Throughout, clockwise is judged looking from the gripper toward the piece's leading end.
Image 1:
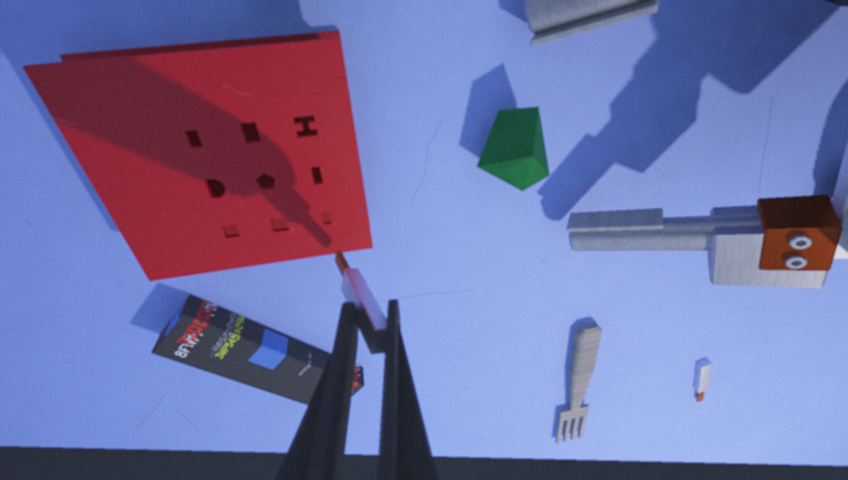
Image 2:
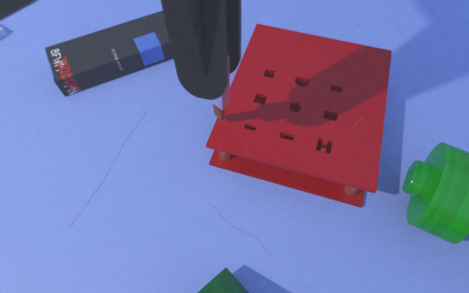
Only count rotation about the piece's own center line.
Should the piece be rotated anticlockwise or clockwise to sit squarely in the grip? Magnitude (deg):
17 degrees anticlockwise
